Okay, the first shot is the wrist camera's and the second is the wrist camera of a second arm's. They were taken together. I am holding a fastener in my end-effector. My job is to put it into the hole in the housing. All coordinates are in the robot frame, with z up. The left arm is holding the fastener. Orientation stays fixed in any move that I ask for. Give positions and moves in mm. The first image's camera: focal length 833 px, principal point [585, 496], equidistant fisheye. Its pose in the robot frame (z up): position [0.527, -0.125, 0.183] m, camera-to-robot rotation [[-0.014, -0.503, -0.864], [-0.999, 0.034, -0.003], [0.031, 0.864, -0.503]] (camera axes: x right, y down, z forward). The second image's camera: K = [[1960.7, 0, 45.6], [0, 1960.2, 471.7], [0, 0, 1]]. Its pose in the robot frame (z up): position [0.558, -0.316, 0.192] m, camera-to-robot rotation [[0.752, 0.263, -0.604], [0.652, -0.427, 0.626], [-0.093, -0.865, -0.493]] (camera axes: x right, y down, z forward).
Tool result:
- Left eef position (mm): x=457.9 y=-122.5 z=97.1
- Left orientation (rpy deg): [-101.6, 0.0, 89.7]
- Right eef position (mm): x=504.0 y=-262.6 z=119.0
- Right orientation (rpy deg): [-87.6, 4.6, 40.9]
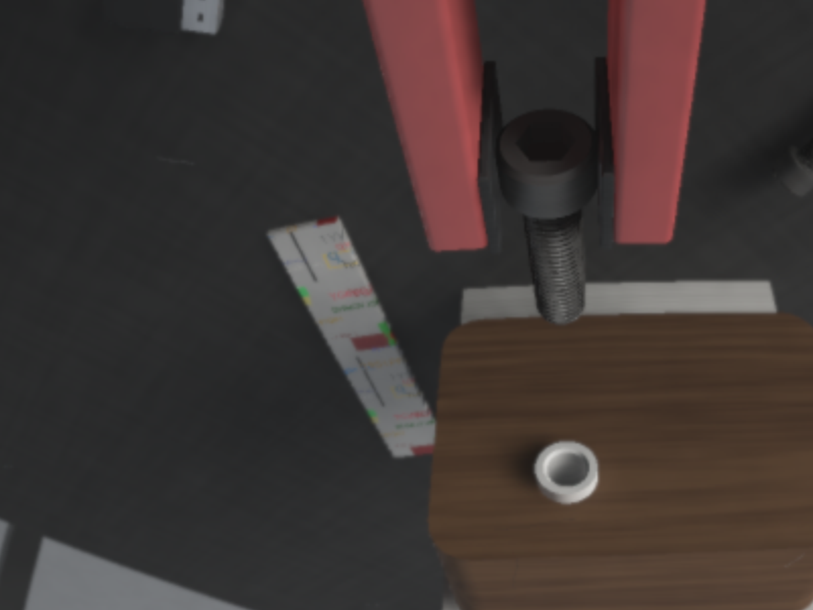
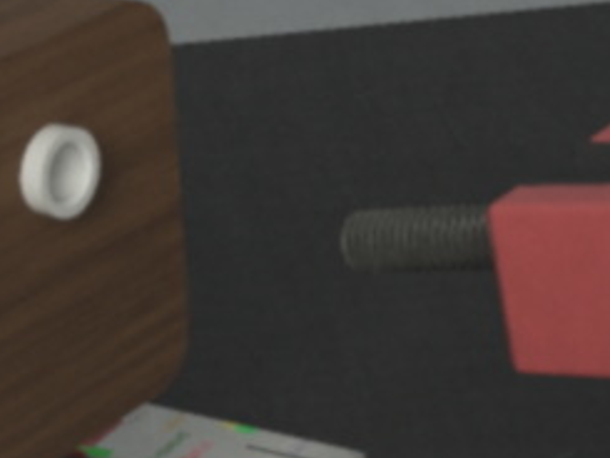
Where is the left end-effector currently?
x=457.9 y=-122.5 z=97.1
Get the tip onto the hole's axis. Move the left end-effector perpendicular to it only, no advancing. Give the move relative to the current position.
x=0.0 y=0.7 z=0.1
